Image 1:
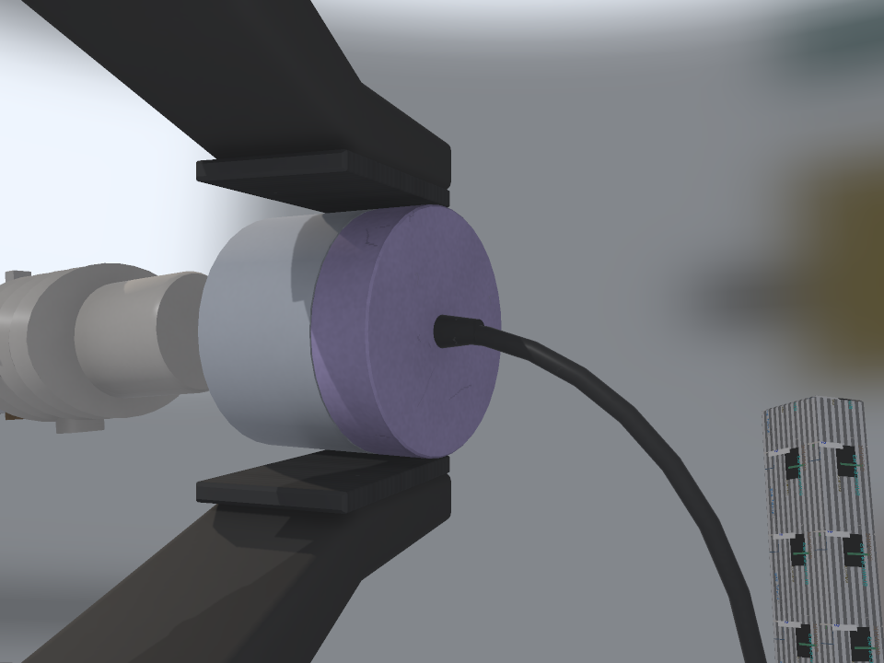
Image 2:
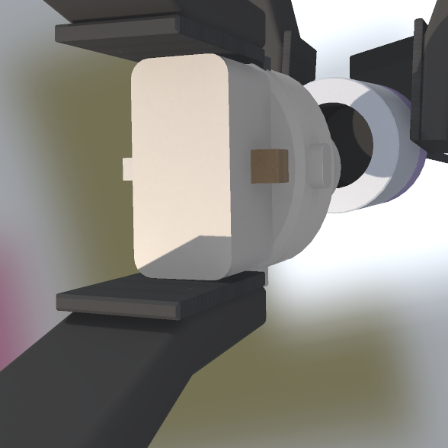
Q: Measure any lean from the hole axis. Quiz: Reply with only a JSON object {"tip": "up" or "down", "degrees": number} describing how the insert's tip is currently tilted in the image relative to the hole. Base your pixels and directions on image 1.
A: {"tip": "up", "degrees": 5}
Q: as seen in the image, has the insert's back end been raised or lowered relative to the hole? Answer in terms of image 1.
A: it's been lowered.
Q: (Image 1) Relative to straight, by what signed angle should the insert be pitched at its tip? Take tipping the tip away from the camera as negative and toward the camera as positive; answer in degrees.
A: +2°
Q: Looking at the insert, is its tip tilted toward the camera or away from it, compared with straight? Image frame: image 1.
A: away
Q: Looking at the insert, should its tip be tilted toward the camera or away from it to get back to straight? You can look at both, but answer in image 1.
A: toward
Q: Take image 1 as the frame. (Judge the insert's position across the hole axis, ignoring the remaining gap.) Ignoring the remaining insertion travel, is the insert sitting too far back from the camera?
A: Yes.
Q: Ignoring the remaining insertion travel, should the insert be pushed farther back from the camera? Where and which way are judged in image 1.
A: No.
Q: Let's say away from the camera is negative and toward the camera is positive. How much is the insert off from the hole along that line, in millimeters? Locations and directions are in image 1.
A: -4.9 mm
